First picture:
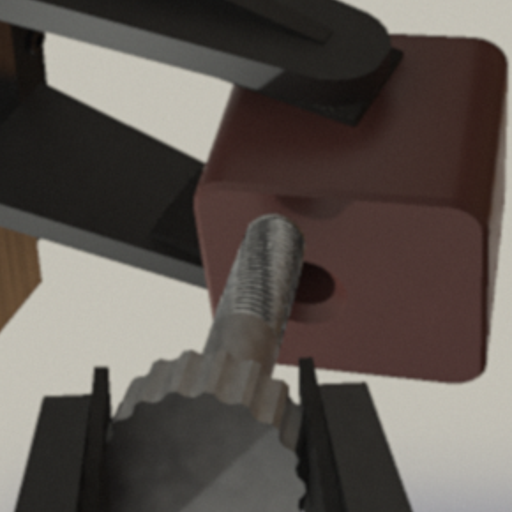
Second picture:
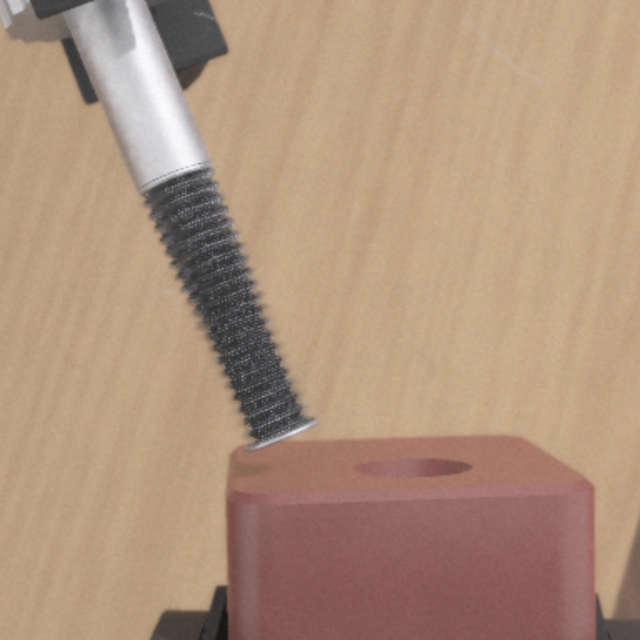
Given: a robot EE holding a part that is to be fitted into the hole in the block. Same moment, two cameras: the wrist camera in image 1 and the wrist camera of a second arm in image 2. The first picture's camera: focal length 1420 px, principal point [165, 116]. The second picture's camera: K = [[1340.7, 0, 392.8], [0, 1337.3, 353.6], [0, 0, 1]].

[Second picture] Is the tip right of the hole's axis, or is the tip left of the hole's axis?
left

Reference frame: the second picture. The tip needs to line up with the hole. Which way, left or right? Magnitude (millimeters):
13 mm right

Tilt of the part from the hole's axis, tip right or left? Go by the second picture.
right

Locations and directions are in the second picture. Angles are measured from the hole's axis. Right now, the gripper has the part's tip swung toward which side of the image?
Right

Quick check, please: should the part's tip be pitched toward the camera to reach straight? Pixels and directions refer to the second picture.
No

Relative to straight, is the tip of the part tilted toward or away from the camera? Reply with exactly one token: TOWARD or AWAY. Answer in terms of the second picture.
TOWARD

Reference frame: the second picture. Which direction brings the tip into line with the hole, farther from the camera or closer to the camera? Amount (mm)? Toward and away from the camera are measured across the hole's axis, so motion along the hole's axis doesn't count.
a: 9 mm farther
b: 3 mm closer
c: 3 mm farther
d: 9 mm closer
c

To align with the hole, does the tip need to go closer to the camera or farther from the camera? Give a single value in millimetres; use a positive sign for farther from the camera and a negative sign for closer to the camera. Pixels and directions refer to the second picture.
3
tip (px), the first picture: [275, 241]
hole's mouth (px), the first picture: [301, 292]
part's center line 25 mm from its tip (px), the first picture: [245, 335]
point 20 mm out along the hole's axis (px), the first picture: [272, 412]
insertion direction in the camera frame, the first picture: [0.25, -0.64, 0.73]
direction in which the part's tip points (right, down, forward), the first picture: [0.20, -0.33, 0.92]
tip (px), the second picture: [282, 438]
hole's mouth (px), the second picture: [412, 467]
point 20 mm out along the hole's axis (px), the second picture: [408, 267]
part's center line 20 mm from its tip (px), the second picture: [204, 248]
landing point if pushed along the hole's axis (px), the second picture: [283, 474]
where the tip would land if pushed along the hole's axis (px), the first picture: [280, 222]

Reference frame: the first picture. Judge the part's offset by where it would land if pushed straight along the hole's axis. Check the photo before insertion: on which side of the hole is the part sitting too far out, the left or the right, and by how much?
The left, 5 mm

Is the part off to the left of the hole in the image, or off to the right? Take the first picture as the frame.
It's off to the left.
